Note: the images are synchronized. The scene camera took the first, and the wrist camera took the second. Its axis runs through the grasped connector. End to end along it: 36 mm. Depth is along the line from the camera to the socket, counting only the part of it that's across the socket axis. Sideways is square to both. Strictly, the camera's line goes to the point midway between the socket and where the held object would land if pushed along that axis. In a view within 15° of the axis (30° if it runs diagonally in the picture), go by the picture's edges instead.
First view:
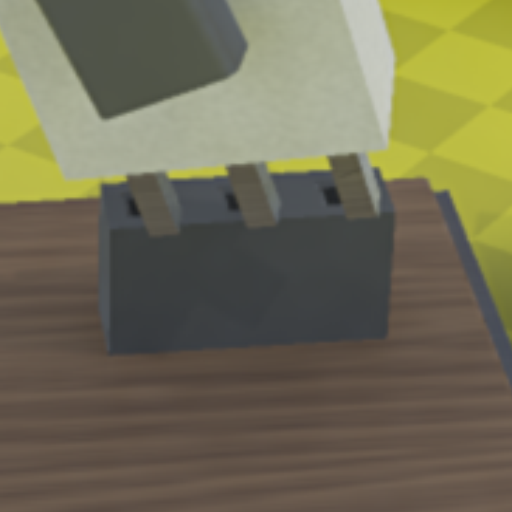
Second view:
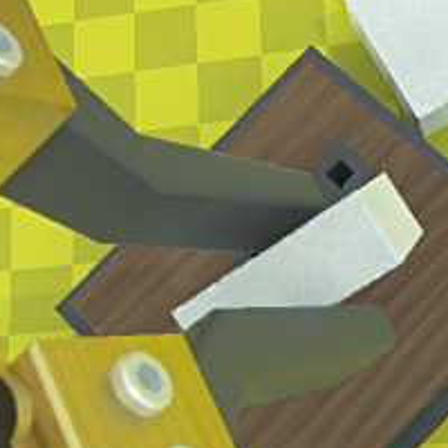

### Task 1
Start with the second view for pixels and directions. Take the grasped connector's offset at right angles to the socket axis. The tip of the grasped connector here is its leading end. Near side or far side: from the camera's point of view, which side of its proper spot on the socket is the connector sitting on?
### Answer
Near side
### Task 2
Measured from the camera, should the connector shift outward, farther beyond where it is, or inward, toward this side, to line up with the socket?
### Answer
Outward
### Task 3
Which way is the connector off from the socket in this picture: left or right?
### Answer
right
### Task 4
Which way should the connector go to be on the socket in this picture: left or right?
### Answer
left
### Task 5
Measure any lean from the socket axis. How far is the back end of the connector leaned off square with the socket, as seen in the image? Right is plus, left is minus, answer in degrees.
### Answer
-12.8°
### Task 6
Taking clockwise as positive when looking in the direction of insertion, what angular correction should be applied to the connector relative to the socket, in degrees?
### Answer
-15.9°
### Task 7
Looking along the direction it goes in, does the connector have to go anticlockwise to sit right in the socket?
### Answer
Yes
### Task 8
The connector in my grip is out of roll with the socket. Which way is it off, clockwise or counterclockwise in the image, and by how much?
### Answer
Clockwise, by 15.9°.
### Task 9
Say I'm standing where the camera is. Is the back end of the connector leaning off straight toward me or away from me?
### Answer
Toward
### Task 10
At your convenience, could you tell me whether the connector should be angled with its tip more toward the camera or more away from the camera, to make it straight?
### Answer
Toward
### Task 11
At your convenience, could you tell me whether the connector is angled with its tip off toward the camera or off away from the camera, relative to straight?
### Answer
Away
